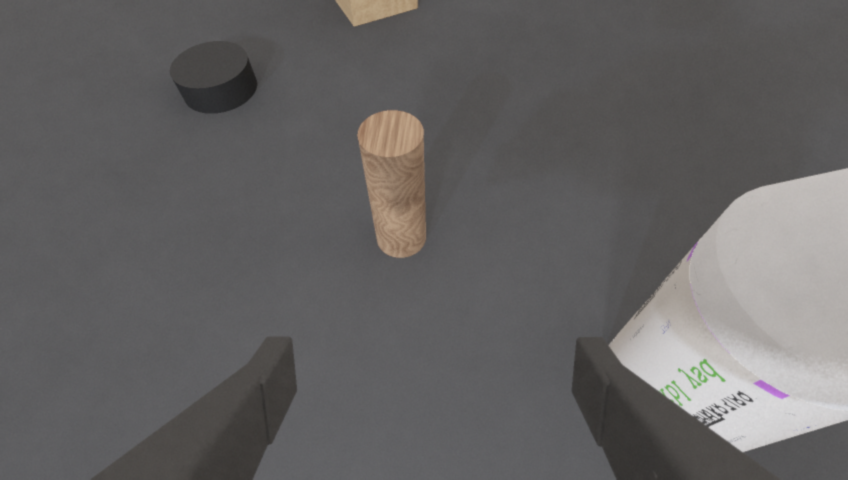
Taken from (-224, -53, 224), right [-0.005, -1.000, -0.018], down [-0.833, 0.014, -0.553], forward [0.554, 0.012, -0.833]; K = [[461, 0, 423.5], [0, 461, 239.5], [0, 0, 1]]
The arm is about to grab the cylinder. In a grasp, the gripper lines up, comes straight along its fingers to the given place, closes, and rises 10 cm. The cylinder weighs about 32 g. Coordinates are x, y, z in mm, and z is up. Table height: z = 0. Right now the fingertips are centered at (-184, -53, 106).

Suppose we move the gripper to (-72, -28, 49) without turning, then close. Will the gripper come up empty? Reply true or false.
false

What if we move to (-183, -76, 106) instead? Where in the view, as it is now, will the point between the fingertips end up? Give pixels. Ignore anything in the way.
(521, 359)
